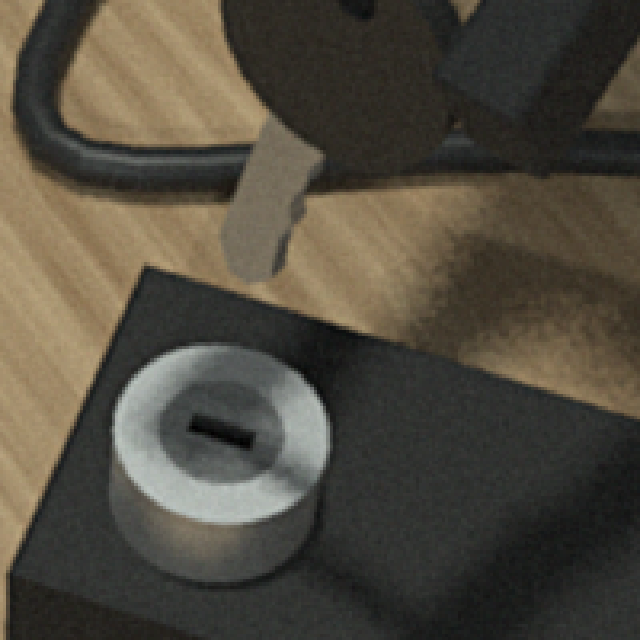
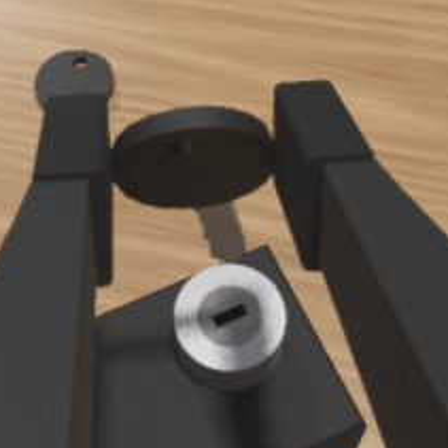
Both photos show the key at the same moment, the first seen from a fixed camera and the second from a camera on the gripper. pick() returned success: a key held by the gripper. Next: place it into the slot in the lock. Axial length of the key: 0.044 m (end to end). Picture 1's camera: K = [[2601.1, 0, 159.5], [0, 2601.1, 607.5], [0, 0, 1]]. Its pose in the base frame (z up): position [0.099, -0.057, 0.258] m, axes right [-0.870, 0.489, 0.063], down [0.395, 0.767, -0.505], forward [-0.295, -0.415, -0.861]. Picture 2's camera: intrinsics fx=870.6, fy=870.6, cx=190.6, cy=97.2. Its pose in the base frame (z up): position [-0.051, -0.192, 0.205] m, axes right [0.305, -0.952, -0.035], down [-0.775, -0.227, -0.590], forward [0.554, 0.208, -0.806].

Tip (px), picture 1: (245, 270)
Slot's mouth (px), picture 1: (221, 432)
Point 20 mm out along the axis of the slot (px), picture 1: (239, 310)
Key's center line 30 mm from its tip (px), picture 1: (334, 64)
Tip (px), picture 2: (229, 254)
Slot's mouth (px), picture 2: (229, 315)
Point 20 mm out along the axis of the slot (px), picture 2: (229, 270)
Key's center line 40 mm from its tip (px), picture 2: (183, 134)
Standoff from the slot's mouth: 26.0 mm
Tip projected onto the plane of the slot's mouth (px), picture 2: (229, 315)
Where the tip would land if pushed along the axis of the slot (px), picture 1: (221, 432)

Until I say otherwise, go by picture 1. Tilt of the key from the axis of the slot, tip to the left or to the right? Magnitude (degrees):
Left, 9°

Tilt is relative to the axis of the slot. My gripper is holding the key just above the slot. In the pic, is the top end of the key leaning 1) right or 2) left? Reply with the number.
1

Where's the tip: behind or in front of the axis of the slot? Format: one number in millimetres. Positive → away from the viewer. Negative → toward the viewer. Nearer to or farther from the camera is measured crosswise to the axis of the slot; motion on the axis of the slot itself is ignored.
-0.1

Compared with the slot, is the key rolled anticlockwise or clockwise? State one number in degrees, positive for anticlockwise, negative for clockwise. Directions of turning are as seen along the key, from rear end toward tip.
-19

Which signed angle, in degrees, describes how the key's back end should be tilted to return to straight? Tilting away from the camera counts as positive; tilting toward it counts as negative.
+3°

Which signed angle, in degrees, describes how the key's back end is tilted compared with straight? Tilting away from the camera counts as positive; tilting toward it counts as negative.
-3°
